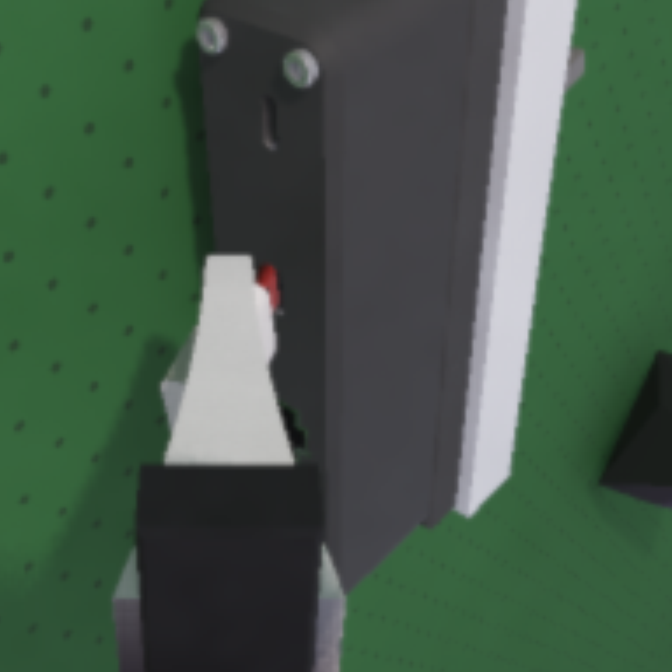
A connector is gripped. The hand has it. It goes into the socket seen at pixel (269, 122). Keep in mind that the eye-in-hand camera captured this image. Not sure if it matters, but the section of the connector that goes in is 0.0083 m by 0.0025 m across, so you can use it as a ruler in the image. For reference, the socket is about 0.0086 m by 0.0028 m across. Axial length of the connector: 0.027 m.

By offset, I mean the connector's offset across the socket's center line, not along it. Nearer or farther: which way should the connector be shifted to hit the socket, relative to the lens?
Nearer
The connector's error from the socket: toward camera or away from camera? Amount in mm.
Away from camera, 7.4 mm.
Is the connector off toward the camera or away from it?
away
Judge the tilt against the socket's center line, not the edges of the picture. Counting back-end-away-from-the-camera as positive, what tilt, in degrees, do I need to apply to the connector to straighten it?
9 degrees
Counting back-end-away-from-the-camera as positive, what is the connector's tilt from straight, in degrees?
-9 degrees
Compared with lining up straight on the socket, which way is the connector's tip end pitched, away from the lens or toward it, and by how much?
Away from the lens, 9°
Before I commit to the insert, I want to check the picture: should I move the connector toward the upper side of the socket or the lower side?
Move it toward the upper side in the picture.
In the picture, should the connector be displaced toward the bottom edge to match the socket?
No
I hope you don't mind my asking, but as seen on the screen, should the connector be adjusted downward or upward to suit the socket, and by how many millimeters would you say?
Upward, 19.6 mm
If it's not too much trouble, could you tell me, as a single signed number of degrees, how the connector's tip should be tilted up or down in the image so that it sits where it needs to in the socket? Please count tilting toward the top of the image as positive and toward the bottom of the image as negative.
-17°
